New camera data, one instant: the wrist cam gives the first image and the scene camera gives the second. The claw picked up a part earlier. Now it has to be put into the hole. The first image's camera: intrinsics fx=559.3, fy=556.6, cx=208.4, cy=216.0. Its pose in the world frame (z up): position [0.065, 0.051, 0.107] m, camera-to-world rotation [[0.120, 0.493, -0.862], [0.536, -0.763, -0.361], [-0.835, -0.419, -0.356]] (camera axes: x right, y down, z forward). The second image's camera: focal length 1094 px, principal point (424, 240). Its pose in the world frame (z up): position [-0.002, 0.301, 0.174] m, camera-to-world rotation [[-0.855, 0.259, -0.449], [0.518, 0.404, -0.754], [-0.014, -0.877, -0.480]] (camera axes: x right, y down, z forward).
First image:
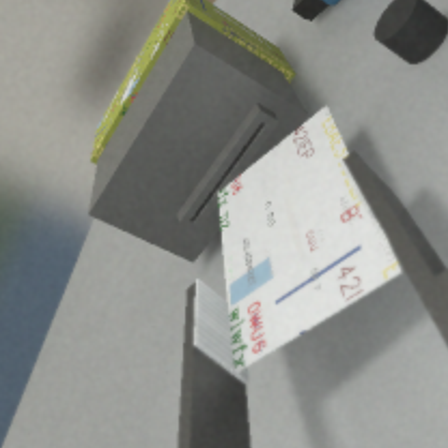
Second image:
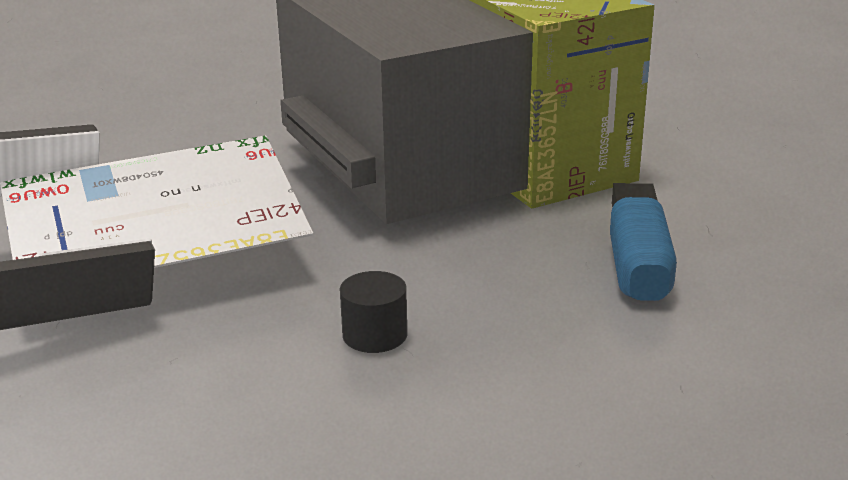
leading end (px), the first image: (270, 152)
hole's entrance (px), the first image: (226, 175)
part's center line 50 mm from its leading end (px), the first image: (290, 237)
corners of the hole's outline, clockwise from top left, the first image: (261, 124), (264, 126), (194, 221), (191, 220)
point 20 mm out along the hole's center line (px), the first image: (232, 199)
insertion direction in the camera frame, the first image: [-0.09, -0.54, 0.84]
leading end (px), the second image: (288, 182)
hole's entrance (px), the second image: (314, 141)
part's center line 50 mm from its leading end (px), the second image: (131, 212)
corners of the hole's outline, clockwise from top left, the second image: (285, 114), (345, 167), (345, 171), (286, 117)
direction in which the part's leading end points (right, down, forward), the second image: [0.93, -0.20, 0.31]
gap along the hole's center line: 19 mm
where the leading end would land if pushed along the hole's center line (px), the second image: (342, 170)
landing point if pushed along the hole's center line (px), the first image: (261, 131)
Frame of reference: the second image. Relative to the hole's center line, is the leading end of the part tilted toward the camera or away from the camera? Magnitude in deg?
toward, 6°
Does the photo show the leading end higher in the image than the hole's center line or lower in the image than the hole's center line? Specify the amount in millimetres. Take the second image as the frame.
lower, 12 mm
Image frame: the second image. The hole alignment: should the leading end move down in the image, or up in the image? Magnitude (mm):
up, 12 mm
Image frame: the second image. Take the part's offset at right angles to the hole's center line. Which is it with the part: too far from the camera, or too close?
Too close to the camera, 21 mm.
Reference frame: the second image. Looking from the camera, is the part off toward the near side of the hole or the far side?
Near side
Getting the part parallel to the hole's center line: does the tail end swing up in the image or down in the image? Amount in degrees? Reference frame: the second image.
down, 2°
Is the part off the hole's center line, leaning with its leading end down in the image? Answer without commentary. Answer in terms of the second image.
yes
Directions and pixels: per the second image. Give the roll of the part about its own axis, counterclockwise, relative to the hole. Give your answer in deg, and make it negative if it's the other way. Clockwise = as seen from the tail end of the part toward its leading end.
-12
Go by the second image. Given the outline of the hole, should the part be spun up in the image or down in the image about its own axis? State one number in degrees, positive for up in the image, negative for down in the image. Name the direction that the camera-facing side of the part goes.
12
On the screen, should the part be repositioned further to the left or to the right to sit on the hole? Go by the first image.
It should be repositioned further to the left.
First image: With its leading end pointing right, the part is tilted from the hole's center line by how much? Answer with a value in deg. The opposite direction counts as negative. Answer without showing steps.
4
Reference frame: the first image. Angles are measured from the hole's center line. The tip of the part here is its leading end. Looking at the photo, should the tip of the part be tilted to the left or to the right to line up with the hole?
To the left.
